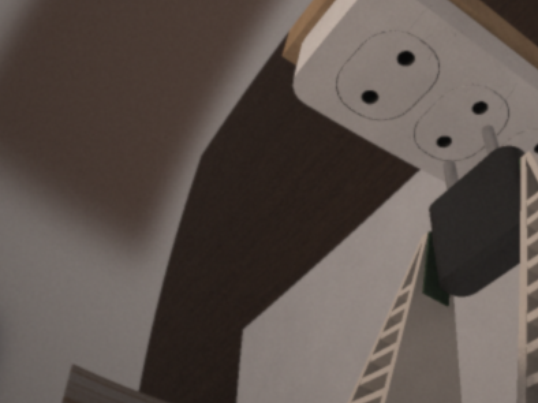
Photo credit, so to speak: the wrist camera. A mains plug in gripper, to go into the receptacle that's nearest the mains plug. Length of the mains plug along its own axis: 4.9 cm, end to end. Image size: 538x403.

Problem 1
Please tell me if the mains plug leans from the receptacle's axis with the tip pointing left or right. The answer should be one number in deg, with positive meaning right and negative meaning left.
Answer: 1
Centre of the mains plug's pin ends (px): (467, 146)
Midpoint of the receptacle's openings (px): (461, 125)
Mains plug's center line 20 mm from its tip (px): (477, 189)
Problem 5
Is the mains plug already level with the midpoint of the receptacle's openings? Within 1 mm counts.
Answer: No
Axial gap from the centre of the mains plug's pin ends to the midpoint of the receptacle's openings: 12 mm
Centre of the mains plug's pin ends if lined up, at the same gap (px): (467, 147)
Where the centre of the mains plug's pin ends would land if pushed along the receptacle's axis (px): (462, 124)
